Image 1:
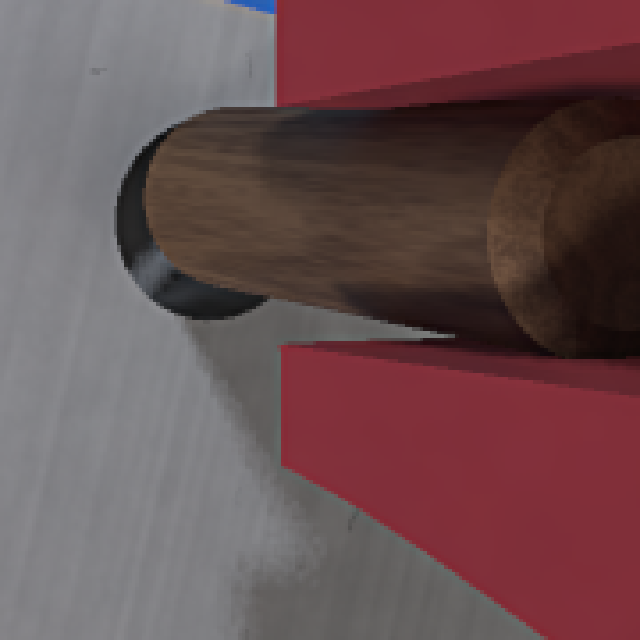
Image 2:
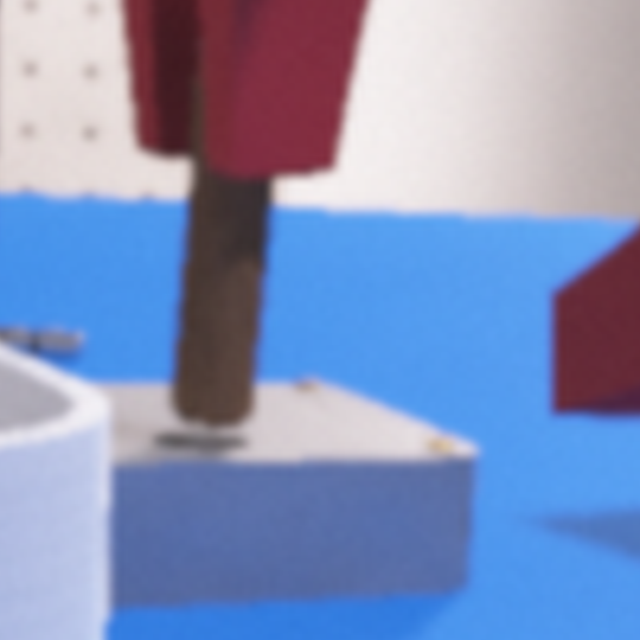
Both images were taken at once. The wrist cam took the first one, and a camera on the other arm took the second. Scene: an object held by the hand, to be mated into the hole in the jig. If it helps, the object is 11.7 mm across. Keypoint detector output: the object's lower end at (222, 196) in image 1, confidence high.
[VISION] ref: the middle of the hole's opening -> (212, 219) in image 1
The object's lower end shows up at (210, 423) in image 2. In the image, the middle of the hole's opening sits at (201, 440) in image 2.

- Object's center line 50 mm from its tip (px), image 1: (556, 226)
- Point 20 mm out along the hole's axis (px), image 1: (331, 233)
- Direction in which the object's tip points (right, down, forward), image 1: [-0.26, -0.05, 0.96]
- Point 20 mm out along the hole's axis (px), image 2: (207, 294)
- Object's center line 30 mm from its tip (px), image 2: (230, 201)
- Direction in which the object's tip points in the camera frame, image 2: [-0.11, 0.97, 0.23]
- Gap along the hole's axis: 2.6 mm
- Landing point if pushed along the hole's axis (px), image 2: (209, 442)
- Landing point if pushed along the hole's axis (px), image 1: (208, 195)
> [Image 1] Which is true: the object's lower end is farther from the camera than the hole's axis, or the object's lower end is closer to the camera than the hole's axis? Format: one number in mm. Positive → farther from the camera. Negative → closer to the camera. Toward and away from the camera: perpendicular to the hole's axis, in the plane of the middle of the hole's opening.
-0.4
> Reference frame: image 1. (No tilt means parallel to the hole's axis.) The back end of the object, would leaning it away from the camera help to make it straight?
Yes
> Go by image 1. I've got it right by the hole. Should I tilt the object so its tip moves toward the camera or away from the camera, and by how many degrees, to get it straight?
Tip toward the camera, 3°
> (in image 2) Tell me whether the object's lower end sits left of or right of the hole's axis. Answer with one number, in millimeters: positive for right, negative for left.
1.1
